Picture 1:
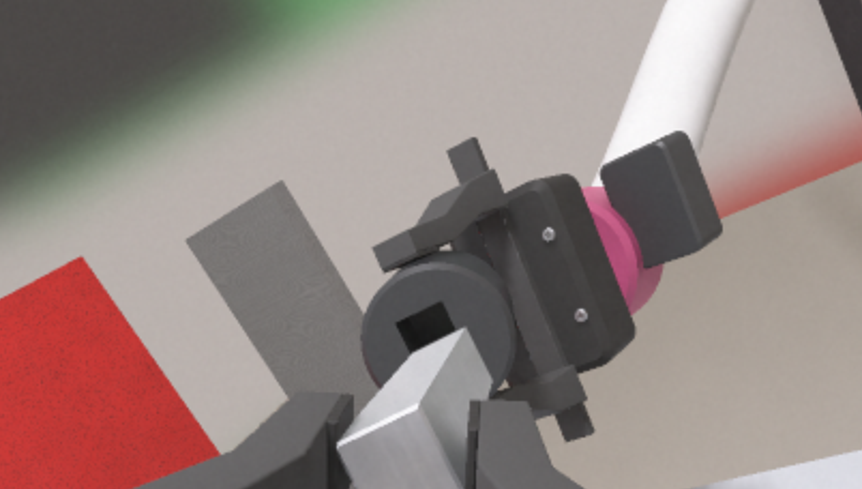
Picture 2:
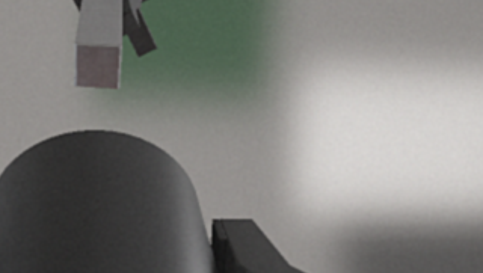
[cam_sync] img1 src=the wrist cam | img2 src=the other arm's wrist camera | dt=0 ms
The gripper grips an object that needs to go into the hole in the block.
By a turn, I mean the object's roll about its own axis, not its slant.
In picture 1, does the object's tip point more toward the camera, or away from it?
away
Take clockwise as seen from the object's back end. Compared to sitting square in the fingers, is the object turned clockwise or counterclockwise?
counterclockwise
